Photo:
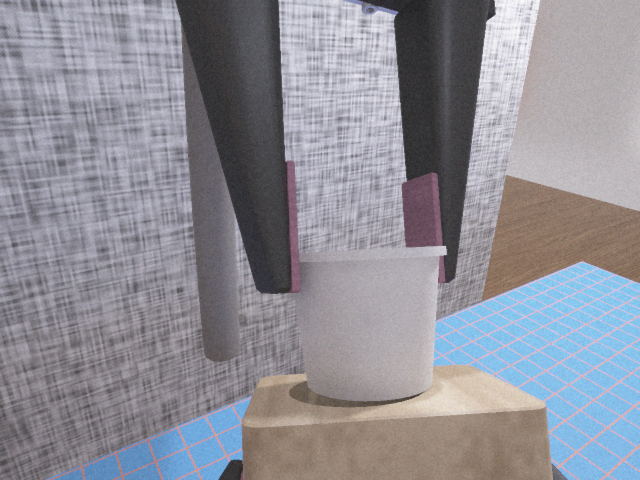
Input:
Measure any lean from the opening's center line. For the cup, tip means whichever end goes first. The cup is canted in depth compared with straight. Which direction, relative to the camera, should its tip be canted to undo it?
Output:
Toward the camera
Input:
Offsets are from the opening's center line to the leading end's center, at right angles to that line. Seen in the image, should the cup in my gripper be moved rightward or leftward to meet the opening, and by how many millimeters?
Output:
Leftward, 3.0 mm
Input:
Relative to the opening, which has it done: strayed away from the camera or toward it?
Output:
away
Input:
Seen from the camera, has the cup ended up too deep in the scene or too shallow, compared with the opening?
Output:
Too deep
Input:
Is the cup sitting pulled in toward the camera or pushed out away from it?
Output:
Pushed out away from the camera, 2.2 mm.
